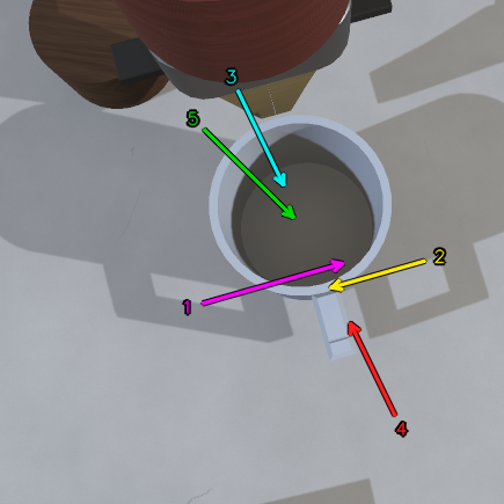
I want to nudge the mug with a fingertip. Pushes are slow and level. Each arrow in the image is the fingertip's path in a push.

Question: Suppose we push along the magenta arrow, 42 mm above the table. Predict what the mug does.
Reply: It slides, and turns counterclockwise by about 40° (seen from above).
